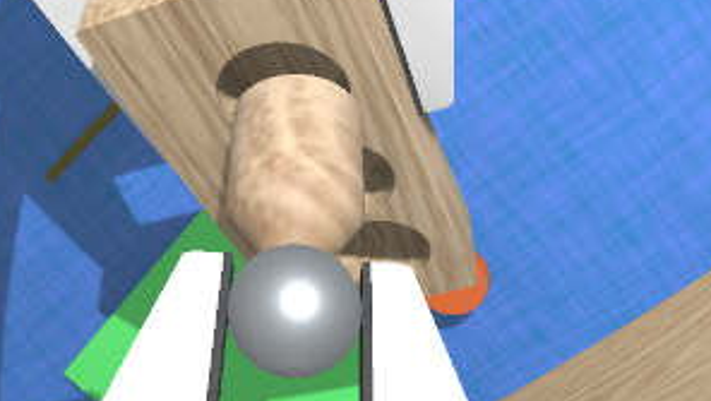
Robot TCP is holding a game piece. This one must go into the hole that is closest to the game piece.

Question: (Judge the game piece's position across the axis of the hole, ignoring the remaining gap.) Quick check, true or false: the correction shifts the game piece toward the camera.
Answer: True
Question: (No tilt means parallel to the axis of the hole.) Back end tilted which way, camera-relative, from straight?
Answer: Away from the camera.
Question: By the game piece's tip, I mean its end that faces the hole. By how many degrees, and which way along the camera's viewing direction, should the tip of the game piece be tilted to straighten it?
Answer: 1.9° away from the camera
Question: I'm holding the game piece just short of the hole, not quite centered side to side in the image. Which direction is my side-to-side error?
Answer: Rightward.
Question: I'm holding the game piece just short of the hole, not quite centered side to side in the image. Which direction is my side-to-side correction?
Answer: Leftward.
